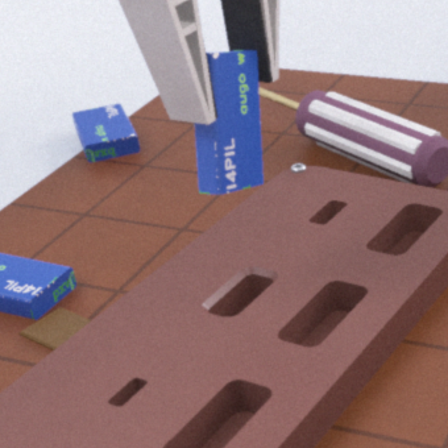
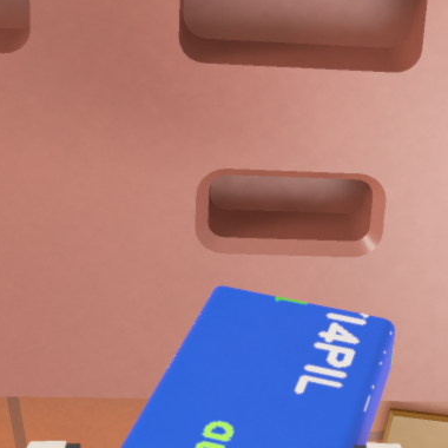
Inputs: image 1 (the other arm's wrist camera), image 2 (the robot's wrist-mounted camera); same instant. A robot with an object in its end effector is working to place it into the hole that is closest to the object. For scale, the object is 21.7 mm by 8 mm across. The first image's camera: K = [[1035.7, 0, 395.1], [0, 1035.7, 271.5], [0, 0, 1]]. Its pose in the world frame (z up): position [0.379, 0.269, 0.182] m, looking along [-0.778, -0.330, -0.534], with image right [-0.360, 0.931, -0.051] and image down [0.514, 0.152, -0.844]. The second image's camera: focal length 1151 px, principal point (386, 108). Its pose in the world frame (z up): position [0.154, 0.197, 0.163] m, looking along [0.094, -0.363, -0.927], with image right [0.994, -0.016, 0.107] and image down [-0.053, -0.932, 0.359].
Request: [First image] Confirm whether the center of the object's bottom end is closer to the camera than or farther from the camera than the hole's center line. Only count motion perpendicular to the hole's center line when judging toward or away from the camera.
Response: closer
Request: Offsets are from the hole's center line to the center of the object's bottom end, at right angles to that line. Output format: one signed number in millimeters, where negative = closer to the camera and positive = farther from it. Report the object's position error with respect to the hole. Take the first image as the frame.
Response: -1.7
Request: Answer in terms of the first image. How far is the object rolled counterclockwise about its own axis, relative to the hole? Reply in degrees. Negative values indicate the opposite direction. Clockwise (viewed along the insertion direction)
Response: 0.0
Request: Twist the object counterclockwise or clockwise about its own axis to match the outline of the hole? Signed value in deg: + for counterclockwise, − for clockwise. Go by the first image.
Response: 0.0
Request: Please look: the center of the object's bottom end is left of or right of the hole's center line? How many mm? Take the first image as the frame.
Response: right, 2.1 mm
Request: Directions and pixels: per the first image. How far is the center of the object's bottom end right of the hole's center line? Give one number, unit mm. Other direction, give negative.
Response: 2.1
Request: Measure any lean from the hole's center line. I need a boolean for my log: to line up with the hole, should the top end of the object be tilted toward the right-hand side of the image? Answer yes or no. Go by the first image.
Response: no
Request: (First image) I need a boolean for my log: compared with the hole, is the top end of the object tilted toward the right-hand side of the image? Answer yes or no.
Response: yes
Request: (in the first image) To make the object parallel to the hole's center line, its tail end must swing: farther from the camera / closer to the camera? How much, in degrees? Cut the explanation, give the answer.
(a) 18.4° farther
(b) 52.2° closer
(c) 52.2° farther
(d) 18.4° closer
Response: d
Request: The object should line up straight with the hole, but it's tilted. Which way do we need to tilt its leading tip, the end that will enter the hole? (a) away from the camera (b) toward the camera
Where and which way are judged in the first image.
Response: a
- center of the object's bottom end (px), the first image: (232, 188)
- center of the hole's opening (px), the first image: (240, 290)
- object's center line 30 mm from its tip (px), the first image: (225, 81)
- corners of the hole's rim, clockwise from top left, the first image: (203, 307), (248, 268), (275, 274), (231, 315)
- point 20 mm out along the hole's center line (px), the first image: (231, 233)
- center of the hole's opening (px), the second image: (290, 213)
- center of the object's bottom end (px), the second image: (301, 329)
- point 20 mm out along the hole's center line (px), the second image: (295, 283)
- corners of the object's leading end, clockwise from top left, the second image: (212, 283), (396, 320), (390, 375), (211, 337)
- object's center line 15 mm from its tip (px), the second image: (261, 417)
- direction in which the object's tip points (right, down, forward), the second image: [0.21, -0.44, 0.87]
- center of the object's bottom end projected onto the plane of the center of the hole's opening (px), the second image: (292, 196)
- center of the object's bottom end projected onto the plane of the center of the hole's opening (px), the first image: (248, 292)
